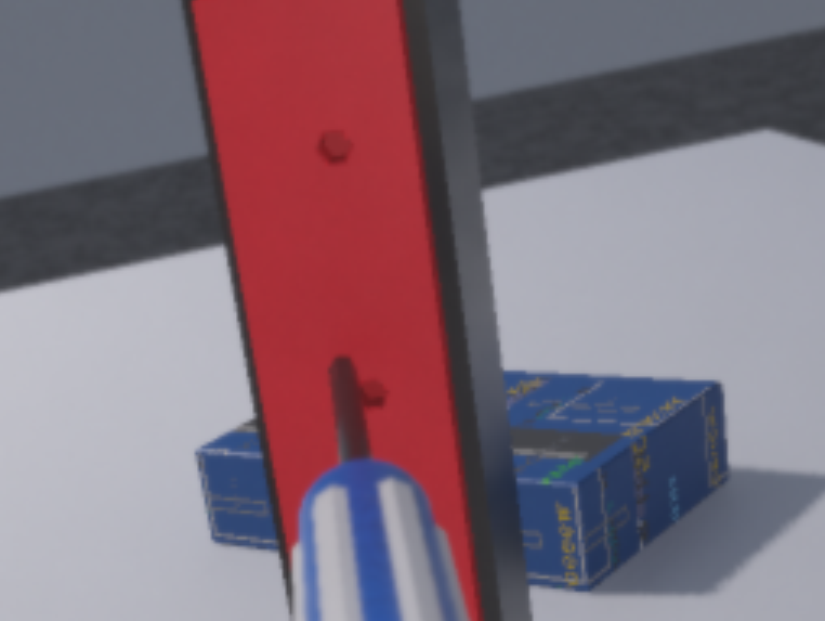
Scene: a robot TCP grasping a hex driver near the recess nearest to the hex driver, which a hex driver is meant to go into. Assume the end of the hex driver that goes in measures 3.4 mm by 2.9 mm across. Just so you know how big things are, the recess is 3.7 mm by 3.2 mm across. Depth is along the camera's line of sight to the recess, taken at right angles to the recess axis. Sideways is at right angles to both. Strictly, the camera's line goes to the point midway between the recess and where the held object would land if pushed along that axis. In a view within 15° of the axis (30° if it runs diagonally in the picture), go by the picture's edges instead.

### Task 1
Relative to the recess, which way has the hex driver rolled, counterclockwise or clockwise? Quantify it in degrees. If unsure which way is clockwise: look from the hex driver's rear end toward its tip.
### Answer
Unclear from this view: somewhere between 28 degrees clockwise and 1 degree counterclockwise. I'd look again from closer, or from another side.

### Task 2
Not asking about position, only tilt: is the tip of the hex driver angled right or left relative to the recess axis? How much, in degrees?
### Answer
8 degrees left

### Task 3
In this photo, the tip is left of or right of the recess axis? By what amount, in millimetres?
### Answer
4.4 mm left

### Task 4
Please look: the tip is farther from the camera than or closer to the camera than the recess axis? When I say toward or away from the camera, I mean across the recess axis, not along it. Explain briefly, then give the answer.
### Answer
Tip at (342, 368), recess at (371, 395)
Gap along the axis ≈ 3.1 mm
Pushed straight in, it lands at (346, 360)
Its miss has a component of 21.3 px closer to the camera
Scale that way ≈ 8.02 px/mm
Offset = 21.3 / 8.02 = 2.7 mm
Final answer: closer

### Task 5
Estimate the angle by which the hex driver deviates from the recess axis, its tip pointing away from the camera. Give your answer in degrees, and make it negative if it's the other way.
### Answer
7

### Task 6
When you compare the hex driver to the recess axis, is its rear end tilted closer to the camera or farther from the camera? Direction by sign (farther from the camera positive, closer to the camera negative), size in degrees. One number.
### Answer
-7
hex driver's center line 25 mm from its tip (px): (351, 428)
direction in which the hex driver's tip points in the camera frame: [0.00, -0.39, 0.92]
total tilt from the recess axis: 11 degrees
